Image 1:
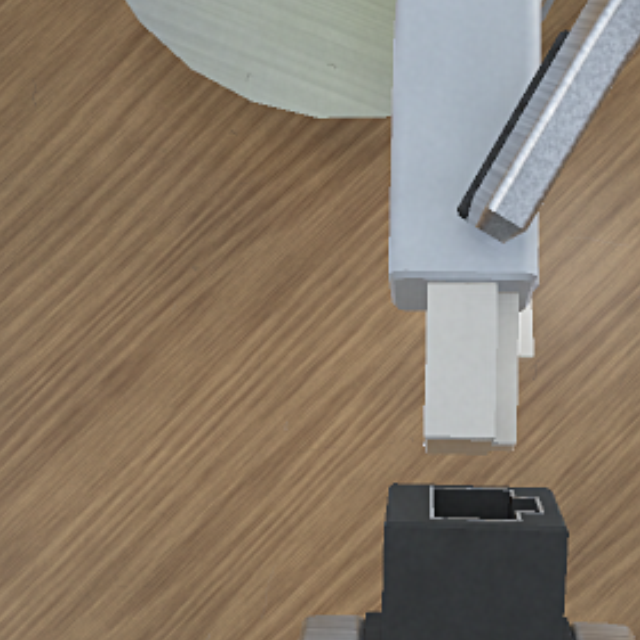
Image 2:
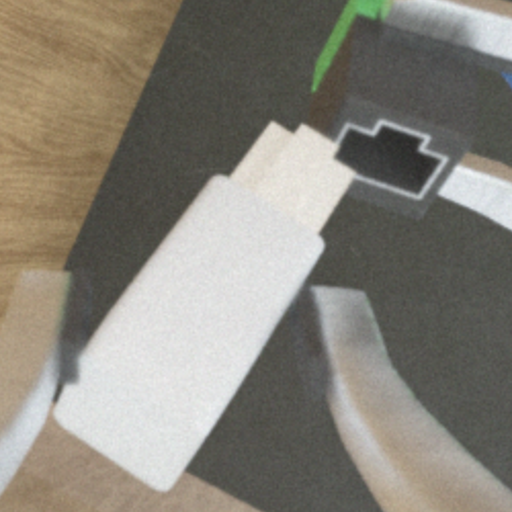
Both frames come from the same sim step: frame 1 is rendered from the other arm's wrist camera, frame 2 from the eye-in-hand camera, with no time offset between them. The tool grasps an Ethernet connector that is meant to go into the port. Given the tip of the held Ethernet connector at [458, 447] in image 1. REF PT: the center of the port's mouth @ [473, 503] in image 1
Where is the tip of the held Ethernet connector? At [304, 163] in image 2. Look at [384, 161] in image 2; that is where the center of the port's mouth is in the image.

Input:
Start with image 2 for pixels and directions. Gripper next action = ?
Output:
Swing the Ethernet connector's back end 17 degrees right and 5 degrees to the far side, pivoting on its tip. Move the Ethernet connector 9.5 mm right and 1.6 mm to the far side. Then guide it straight in.
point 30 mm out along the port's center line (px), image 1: [487, 164]
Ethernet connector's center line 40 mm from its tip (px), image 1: [466, 48]
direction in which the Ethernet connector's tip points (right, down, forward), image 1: [-0.02, 1.00, -0.06]
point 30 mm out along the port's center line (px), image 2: [366, 360]
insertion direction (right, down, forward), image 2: [0.20, -0.71, 0.68]
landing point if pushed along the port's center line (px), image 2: [307, 143]
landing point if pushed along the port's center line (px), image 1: [457, 481]
